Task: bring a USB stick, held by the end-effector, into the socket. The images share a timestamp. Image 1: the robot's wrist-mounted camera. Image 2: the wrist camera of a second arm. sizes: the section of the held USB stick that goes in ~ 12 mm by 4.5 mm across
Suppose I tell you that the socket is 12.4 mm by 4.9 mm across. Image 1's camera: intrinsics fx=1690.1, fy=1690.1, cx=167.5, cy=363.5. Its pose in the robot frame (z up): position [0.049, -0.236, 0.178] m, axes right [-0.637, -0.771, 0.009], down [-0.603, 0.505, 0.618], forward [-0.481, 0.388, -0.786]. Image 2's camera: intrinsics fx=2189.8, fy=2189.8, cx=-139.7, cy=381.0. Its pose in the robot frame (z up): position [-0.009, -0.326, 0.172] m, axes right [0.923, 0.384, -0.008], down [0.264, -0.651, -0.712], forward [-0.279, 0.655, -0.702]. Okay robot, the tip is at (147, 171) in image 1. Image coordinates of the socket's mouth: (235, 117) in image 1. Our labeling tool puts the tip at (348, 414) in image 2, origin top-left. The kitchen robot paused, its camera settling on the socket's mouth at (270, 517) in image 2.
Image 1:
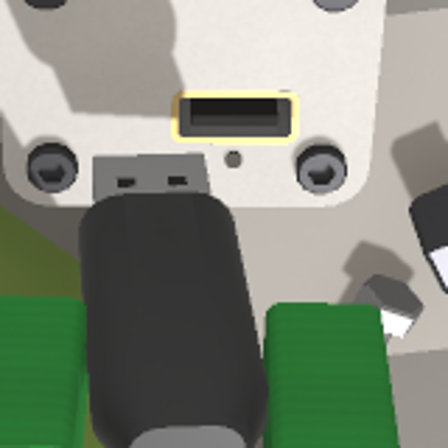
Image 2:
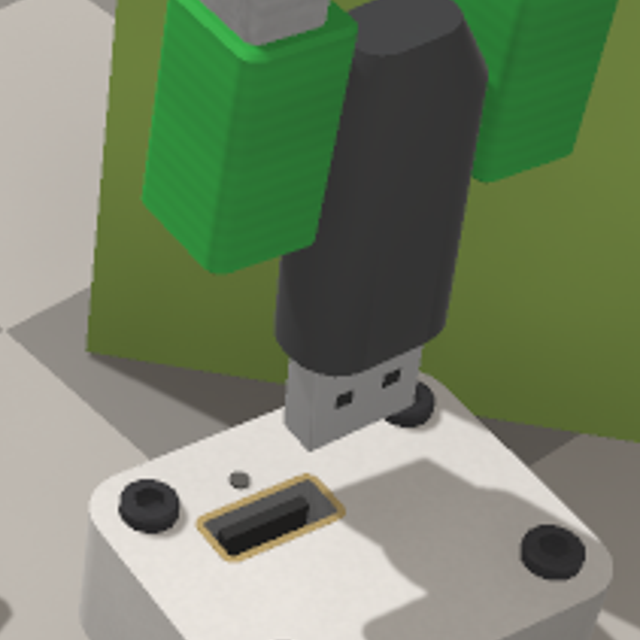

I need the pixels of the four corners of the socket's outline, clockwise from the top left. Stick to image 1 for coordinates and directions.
(178, 97), (293, 98), (290, 137), (178, 136)
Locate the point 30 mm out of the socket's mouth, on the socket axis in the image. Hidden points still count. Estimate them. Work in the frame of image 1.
(247, 275)
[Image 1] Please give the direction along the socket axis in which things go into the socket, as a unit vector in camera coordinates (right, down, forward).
[-0.01, -0.62, 0.79]
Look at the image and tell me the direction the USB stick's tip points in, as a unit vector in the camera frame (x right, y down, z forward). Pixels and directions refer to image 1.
[-0.08, -0.61, 0.78]
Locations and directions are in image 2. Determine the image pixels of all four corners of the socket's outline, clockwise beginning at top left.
(201, 523), (309, 478), (339, 512), (230, 558)
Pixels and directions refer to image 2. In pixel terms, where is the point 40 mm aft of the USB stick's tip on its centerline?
(391, 84)
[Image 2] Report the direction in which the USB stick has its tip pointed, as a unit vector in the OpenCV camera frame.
[0.07, 0.69, 0.72]
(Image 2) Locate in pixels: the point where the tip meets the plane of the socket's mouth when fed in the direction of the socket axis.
(337, 466)
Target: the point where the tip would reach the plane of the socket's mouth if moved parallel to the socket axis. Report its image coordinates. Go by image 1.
(147, 137)
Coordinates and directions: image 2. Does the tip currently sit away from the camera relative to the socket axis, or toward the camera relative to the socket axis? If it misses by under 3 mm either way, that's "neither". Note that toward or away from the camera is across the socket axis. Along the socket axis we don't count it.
Away
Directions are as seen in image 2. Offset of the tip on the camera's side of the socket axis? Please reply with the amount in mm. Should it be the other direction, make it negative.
-8.4
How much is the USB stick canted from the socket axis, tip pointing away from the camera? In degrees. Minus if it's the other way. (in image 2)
3.0
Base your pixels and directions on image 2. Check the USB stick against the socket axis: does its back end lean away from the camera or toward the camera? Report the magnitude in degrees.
Toward, 3.0°
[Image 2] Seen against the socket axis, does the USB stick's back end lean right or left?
Left
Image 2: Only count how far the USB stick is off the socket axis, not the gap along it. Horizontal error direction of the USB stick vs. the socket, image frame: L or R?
R
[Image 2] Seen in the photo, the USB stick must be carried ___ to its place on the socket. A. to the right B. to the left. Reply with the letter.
B
